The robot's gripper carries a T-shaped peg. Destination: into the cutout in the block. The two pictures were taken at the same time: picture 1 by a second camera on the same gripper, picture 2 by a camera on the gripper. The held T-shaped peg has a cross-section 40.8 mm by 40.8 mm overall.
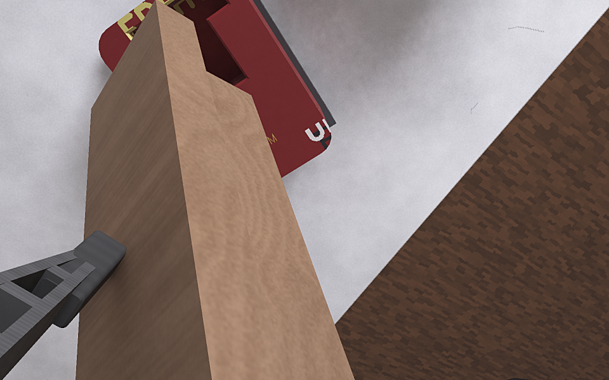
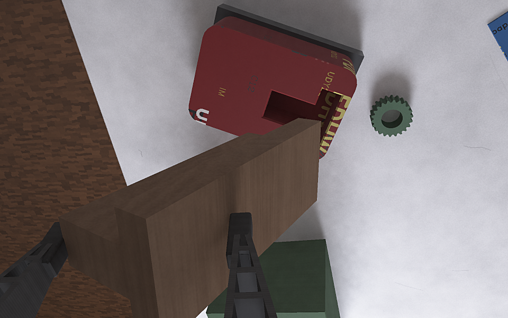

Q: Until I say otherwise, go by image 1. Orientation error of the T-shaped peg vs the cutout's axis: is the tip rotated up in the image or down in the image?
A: Up
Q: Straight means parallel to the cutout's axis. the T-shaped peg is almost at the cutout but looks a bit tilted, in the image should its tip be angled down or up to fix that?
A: its tip should be angled down.
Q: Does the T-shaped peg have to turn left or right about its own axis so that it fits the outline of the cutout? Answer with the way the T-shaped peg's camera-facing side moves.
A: Right
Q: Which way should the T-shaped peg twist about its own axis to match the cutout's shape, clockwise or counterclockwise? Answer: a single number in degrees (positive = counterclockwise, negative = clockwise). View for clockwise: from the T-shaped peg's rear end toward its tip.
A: -20
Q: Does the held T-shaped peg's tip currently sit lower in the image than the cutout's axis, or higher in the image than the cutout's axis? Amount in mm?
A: Lower, 4.3 mm
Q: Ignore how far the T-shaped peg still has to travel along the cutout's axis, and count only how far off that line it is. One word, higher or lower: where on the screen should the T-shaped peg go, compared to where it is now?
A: higher
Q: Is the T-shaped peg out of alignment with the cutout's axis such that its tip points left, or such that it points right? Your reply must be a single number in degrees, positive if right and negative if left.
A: -12
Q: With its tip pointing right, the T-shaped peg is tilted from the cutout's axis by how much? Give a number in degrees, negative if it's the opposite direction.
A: -12
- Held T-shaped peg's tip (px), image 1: (184, 88)
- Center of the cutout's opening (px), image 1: (199, 49)
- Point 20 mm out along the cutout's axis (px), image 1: (193, 56)
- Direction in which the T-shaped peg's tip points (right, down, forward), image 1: [-0.28, -0.71, 0.65]
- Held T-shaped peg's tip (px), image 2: (281, 154)
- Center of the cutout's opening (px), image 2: (297, 114)
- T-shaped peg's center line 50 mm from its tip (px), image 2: (221, 191)
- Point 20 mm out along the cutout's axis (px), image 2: (295, 127)
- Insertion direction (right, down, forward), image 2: [0.17, -0.49, 0.85]
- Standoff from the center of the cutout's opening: 57.7 mm
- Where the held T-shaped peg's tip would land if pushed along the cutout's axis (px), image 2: (291, 111)
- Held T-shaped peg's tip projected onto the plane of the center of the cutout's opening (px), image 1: (205, 59)
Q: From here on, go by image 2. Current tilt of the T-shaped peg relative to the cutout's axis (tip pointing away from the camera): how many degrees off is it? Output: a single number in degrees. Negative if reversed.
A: 5
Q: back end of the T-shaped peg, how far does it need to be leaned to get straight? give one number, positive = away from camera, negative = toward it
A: +5°
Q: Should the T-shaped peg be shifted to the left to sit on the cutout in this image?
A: No
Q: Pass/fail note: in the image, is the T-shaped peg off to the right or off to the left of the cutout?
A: Off to the left
